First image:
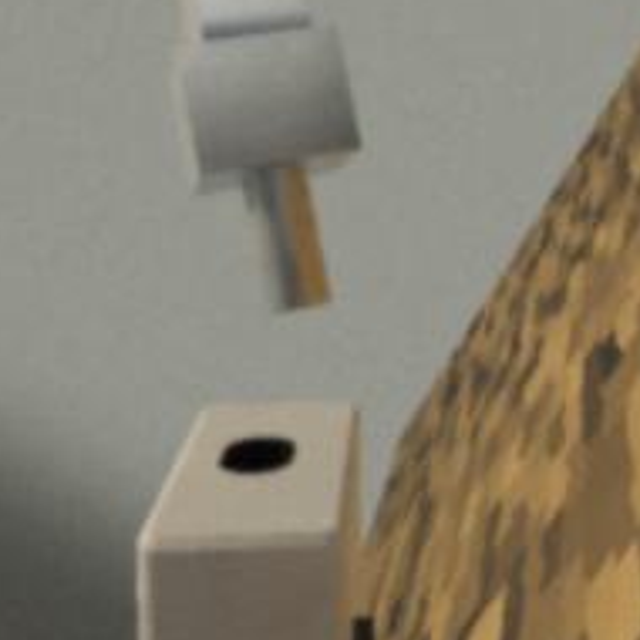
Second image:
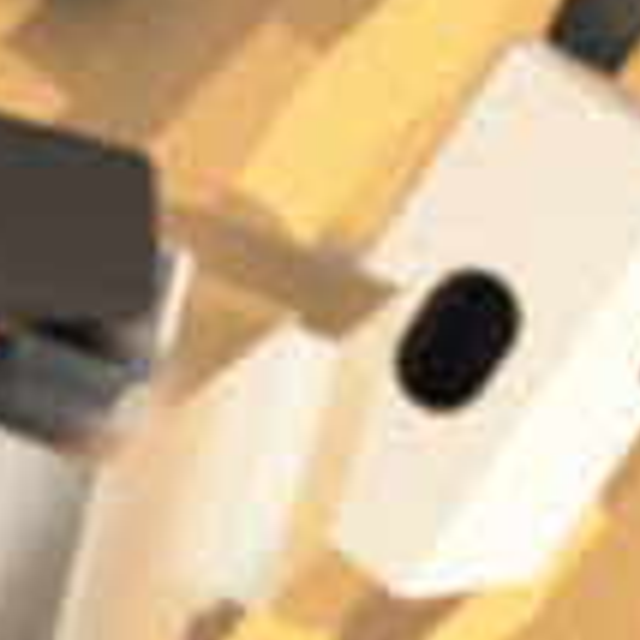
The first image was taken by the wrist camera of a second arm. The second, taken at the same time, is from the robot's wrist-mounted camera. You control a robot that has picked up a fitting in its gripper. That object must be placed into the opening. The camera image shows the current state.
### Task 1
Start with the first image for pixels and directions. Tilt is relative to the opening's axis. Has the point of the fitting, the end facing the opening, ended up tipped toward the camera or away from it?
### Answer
Toward the camera
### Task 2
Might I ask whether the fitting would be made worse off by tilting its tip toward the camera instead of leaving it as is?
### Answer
Yes
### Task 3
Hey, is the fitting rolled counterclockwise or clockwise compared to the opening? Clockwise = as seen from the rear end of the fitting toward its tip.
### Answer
Counterclockwise
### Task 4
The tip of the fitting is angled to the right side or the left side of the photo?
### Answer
It is angled to the right side.
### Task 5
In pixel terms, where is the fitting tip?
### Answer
(299, 309)
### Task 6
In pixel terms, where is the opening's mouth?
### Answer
(258, 454)
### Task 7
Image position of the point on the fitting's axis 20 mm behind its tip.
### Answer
(267, 145)
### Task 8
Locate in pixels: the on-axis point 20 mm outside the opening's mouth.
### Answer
(255, 290)
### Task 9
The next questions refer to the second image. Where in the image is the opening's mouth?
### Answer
(456, 341)
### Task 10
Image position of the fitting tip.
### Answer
(324, 310)
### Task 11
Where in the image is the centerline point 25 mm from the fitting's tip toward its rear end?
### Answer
(205, 403)
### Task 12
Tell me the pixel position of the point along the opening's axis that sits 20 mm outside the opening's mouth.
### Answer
(372, 329)
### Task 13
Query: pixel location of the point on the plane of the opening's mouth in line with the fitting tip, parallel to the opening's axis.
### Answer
(400, 321)
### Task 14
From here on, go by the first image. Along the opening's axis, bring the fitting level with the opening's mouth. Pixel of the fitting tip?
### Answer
(301, 449)
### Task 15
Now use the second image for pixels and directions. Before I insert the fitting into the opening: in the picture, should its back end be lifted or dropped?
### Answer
Lifted
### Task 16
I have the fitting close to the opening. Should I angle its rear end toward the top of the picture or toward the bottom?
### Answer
Top
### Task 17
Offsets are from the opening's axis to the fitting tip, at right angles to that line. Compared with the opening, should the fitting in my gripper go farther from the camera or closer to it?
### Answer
It should go closer to the camera.
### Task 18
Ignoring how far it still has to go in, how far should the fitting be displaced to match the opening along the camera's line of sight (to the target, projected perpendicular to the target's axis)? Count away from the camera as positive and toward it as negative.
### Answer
-5 mm
